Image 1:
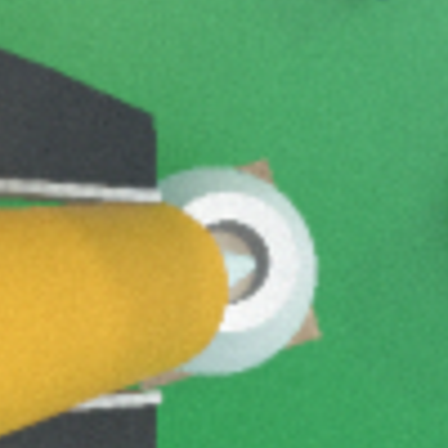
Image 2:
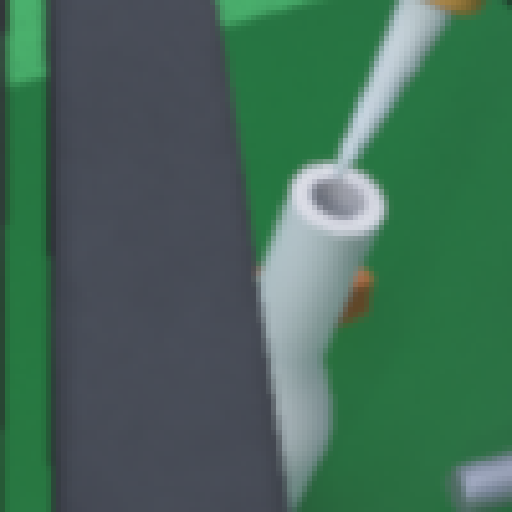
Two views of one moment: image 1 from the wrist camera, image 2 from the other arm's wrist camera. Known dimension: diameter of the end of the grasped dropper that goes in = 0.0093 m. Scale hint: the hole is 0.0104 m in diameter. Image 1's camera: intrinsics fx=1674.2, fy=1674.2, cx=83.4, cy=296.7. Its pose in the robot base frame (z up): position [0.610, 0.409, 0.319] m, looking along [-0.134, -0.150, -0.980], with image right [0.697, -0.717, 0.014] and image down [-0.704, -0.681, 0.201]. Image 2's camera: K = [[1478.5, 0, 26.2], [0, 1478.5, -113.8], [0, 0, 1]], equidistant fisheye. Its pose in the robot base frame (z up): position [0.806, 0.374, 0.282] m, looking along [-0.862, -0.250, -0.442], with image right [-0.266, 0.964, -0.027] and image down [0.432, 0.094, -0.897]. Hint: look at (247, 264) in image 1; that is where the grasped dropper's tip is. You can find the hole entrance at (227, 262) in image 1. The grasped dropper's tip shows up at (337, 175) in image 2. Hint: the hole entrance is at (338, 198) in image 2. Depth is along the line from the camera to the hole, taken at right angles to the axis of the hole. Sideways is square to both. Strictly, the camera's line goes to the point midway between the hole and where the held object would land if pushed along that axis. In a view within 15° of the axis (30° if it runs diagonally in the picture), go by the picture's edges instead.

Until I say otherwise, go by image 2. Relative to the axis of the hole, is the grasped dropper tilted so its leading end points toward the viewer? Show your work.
Leading end at (337, 175)
30 mm back along its center line: (414, 30)
If it were straight, that would be at (384, 44)
The difference has a component of 31.0 px away from the viewer
At about 3.66 px/mm, that's 31.0 / 3.66 = 8.5 mm
Its rear end leans asin(8.5 / 30) = 16° that way, so its leading end points toward the viewer
=> Yes
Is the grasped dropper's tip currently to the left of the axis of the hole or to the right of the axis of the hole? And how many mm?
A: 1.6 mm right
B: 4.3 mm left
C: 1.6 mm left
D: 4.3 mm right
C
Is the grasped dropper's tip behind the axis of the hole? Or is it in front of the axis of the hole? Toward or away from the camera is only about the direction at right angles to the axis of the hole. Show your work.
Leading end at (337, 175), hole at (338, 198)
Gap along the axis ≈ 6.5 mm
Pushed straight in, it lands at (327, 200)
Its miss has a component of 5.3 px toward the viewer
Scale that way ≈ 3.88 px/mm
Offset = 5.3 / 3.88 = 1.4 mm
=> In front
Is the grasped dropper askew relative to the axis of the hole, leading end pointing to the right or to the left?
Left
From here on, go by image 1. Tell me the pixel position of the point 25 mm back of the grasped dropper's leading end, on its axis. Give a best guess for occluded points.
(185, 277)
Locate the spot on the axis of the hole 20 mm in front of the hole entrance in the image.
(234, 258)
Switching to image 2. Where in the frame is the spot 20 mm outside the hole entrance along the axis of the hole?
(368, 117)
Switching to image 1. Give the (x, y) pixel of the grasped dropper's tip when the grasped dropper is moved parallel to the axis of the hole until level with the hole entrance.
(244, 265)
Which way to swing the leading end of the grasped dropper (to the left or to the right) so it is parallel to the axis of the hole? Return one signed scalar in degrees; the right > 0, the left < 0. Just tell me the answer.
-17
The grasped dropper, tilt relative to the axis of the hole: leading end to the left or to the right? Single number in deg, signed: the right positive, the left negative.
17
